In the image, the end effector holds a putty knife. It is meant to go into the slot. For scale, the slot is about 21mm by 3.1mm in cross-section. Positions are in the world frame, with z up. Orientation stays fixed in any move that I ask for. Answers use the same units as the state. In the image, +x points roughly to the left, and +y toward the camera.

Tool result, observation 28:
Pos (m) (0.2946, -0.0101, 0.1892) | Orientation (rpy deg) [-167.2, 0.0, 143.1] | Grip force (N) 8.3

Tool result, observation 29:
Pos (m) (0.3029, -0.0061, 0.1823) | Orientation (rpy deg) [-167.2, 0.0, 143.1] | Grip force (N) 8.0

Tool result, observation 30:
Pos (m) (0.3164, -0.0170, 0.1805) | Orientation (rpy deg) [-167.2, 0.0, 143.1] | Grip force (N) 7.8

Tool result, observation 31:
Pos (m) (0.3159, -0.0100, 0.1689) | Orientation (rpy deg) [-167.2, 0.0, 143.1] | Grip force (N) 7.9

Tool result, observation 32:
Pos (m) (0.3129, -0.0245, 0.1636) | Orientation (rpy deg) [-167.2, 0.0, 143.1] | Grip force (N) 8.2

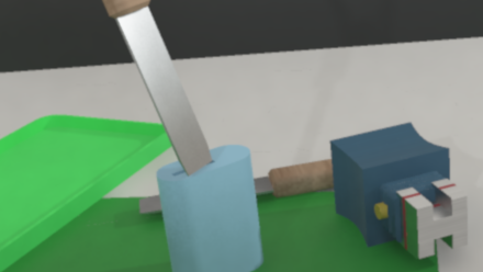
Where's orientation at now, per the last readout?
[-167.2, 0.0, 143.1]

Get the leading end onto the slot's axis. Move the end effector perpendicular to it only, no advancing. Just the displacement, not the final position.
(0.0039, -0.0054, 0.0000)

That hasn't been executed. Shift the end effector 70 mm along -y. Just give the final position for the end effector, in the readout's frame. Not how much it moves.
(0.3129, -0.0945, 0.1636)
